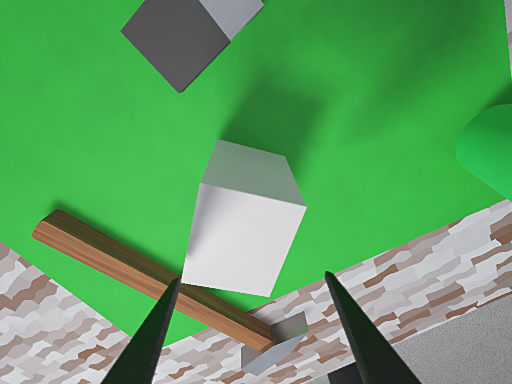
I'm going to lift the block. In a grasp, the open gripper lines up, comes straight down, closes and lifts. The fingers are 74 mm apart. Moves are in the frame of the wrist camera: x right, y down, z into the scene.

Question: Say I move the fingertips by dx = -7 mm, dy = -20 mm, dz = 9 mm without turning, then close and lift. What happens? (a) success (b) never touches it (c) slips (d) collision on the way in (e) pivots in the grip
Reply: a

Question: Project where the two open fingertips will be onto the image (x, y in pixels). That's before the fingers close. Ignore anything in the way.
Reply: [173, 238] and [308, 232]

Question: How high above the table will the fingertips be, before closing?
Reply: 72 mm

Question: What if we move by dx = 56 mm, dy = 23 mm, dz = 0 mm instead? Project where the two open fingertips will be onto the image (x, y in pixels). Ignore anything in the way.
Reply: [290, 325] and [432, 319]

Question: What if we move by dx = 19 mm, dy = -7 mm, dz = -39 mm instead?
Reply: [201, 300] and [407, 291]
